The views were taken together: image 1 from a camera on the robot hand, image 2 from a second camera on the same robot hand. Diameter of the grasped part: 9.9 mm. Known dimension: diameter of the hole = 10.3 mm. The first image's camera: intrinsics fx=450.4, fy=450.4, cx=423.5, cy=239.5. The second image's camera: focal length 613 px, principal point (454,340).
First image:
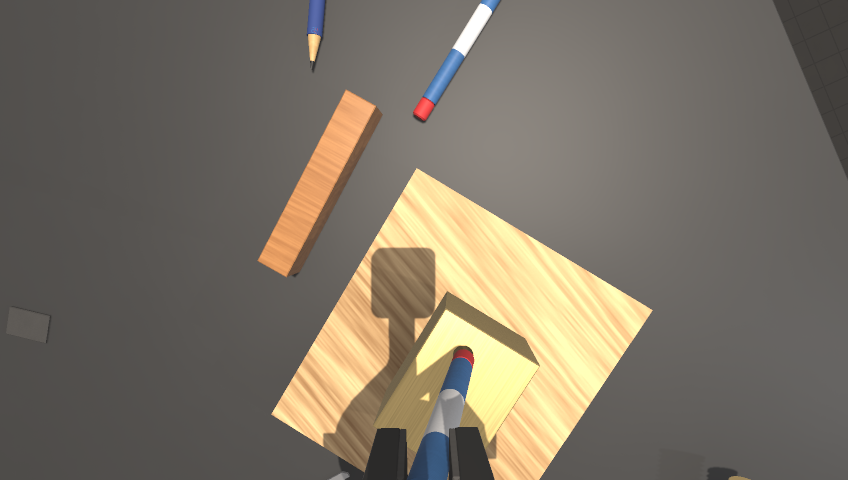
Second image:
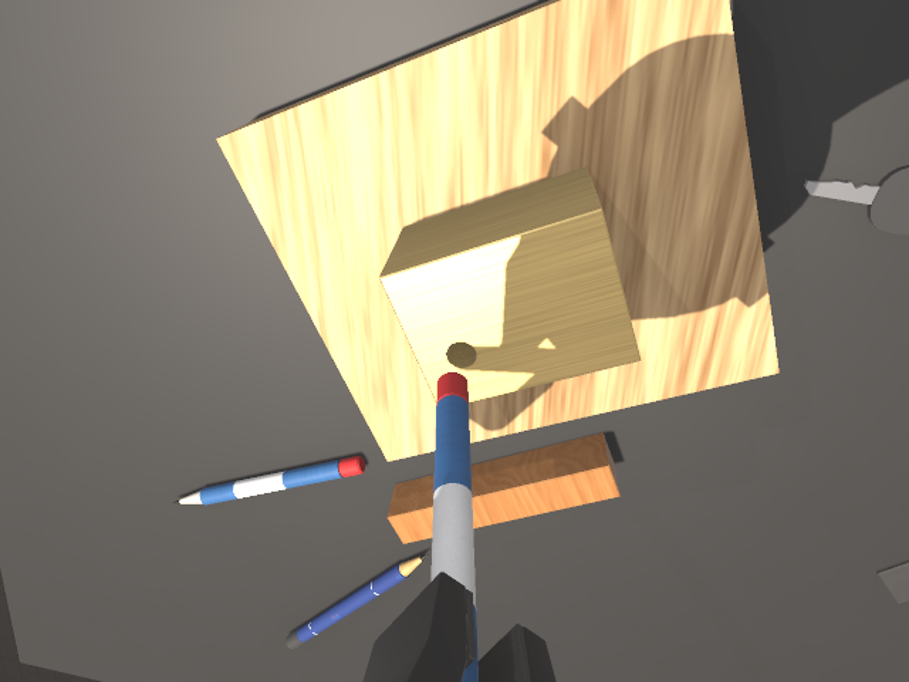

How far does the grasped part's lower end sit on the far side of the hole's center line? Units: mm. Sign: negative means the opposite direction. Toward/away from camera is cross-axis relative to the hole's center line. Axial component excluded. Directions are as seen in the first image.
-2.8
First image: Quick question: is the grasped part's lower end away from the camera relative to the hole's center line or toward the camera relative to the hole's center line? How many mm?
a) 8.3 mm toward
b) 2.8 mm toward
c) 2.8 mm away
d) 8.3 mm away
b
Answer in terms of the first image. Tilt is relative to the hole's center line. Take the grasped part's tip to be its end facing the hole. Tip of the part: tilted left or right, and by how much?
Right by 6.9°
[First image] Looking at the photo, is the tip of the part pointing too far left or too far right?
It's pointing too far right.
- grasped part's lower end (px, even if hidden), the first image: (463,359)
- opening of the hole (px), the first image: (463,355)
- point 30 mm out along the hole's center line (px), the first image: (464,378)
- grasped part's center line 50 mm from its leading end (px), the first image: (449,405)
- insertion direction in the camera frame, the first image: [0.07, -0.07, 1.00]
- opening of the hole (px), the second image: (461,355)
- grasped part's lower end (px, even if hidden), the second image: (452,382)
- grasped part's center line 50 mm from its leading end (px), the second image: (452,505)
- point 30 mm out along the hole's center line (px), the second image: (452,408)
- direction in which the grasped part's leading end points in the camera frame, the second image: [0.00, -0.56, 0.83]
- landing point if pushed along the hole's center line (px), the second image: (456,360)
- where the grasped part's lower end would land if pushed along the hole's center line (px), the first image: (463,350)
